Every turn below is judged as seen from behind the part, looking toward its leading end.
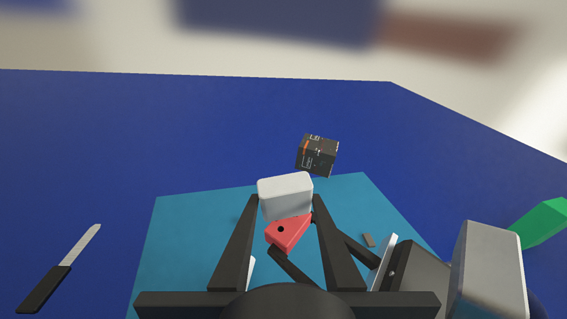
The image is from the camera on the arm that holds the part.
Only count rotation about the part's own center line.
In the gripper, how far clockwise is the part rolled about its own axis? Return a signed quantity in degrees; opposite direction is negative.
-12

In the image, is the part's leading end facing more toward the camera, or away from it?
Away
